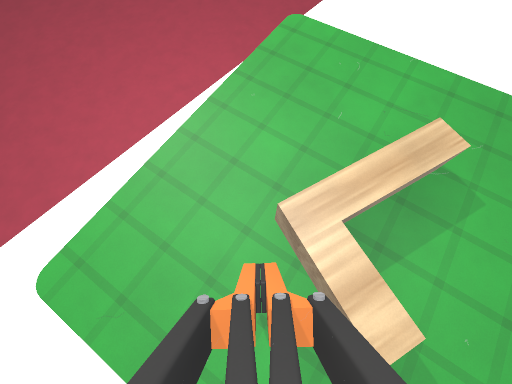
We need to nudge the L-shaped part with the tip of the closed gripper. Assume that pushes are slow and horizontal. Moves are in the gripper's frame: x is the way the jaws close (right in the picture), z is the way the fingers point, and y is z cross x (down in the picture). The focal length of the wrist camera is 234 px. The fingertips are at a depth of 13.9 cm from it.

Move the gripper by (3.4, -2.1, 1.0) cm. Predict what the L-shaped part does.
It slides along with almost no turn.
